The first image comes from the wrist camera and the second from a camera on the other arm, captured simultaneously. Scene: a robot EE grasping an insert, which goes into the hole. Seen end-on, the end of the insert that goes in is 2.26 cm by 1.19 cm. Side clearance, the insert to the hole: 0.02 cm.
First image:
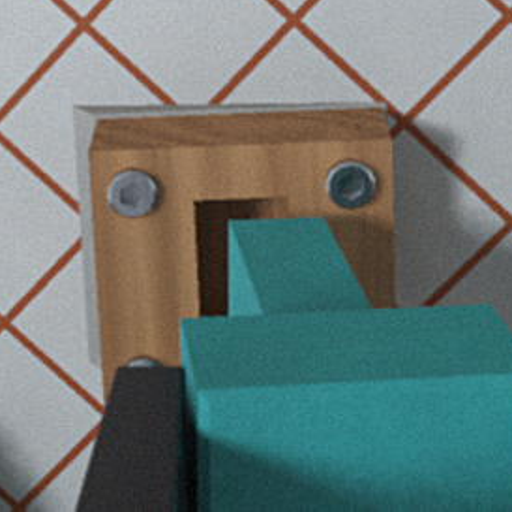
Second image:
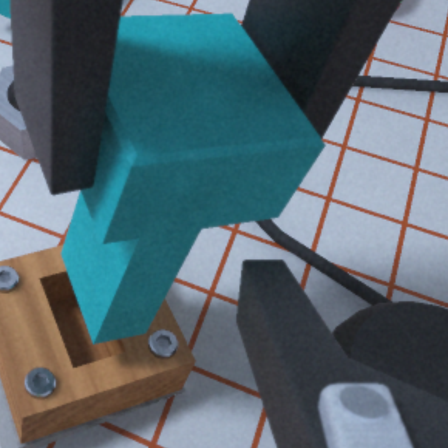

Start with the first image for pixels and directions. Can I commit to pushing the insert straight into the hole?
No. Swing the insert's tail end 7.0° to the left, pivoting on its leading end. Turn it 2.4° anticlockwise, as seen from its tail end. Shift the insert 3.9 mm to the left. Then slide it straight in.
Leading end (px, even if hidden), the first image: (274, 302)
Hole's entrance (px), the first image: (244, 282)
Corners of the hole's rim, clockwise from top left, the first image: (193, 200), (287, 196), (293, 363), (201, 367)
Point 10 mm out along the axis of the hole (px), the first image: (244, 311)
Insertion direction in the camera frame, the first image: [0.00, -0.21, 0.98]
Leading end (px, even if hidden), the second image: (101, 294)
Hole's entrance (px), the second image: (81, 313)
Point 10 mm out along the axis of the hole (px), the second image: (85, 290)
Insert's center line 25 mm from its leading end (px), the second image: (130, 223)
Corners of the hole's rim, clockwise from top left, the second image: (39, 278), (88, 264), (126, 351), (73, 368)
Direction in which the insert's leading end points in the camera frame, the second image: [-0.21, 0.66, 0.73]
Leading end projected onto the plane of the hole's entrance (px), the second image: (97, 309)
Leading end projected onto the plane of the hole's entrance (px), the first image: (273, 282)
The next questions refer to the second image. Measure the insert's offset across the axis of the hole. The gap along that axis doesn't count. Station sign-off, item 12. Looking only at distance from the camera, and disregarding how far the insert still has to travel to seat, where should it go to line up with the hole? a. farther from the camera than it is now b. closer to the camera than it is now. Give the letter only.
b
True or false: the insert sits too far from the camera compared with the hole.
True
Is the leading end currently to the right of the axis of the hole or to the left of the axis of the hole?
Right
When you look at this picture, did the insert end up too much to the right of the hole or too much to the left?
right
